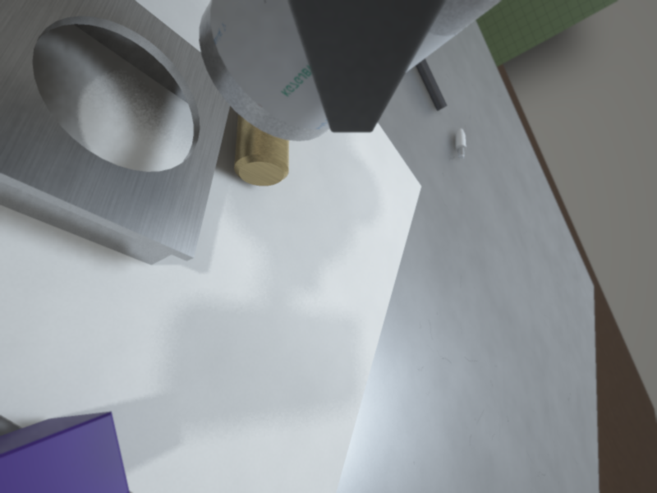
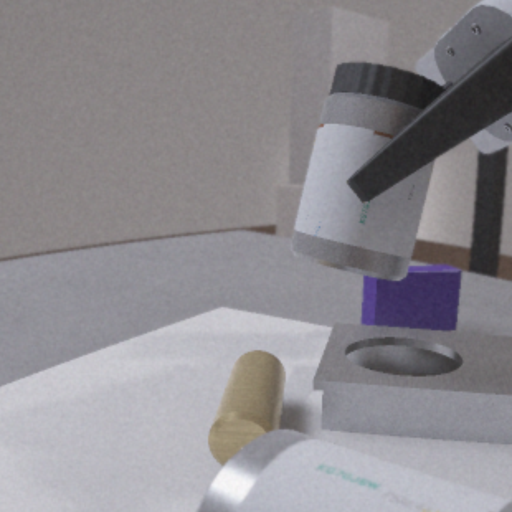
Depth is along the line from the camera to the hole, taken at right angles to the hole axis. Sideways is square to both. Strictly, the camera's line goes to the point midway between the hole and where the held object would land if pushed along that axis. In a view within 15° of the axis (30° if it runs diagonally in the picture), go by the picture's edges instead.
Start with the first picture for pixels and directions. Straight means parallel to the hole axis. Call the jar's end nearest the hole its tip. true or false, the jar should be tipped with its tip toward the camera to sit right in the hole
true
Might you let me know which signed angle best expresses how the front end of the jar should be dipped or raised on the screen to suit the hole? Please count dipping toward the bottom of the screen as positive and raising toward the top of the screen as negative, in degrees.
-7.4°
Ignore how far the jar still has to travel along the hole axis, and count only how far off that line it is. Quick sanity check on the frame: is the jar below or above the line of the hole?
Below
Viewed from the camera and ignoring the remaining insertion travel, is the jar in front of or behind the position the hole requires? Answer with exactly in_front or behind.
behind
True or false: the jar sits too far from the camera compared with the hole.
True
